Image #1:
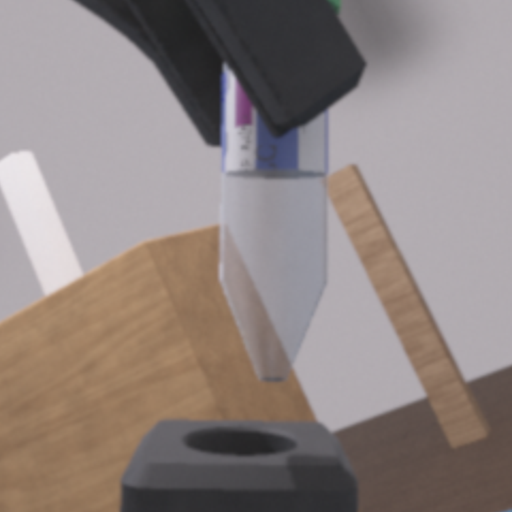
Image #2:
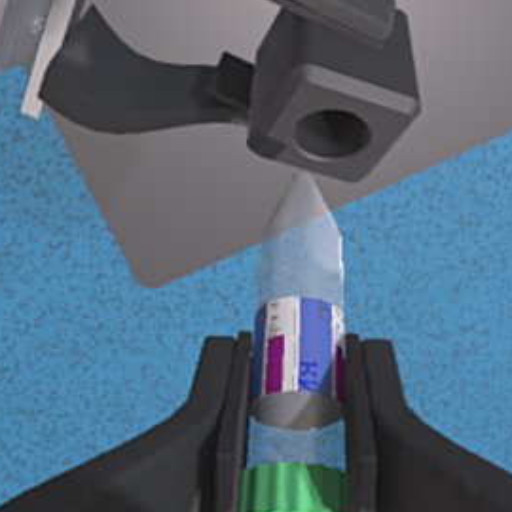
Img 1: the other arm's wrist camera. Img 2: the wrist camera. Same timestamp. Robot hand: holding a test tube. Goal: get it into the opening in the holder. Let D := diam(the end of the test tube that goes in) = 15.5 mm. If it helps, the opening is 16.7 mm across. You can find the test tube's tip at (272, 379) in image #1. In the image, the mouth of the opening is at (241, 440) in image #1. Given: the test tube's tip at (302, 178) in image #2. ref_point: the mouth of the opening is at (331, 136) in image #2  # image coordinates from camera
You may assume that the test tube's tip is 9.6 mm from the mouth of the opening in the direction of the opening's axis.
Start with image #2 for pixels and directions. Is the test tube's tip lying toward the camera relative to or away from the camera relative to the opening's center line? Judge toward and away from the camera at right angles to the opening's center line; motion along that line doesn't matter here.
away
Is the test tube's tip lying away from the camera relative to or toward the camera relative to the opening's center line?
away
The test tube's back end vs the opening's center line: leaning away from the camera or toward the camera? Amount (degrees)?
0°
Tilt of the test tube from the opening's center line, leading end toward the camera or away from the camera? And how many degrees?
0°
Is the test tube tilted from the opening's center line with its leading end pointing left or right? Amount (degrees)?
0°
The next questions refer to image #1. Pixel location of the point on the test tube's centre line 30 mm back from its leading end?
(274, 170)
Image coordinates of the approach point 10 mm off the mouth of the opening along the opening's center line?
(242, 370)
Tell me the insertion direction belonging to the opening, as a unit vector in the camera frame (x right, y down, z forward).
[-0.01, 0.99, -0.11]
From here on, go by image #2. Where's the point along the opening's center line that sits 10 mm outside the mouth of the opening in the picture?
(332, 174)
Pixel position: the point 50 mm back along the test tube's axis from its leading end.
(295, 454)
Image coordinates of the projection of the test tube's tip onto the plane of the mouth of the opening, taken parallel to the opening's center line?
(303, 142)
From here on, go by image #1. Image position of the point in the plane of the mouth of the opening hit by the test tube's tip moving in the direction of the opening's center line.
(271, 448)
